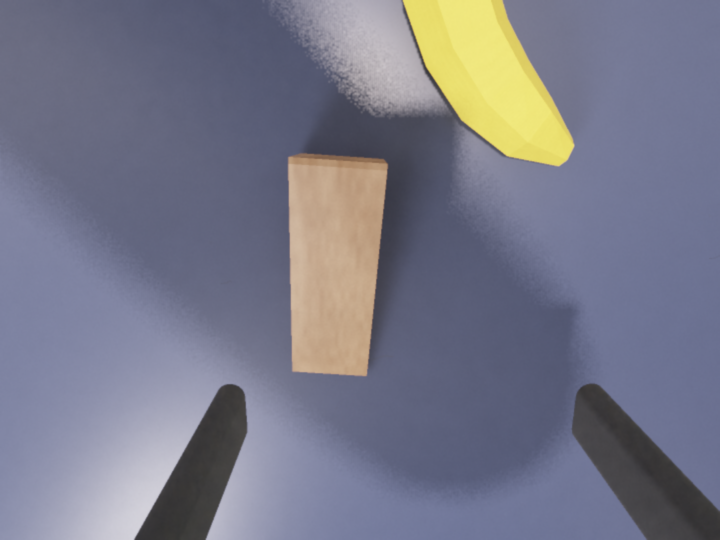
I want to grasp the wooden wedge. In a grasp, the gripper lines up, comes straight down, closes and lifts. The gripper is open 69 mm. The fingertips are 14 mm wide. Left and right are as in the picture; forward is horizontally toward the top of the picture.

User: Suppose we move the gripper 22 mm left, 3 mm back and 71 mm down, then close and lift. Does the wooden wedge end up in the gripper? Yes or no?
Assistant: No
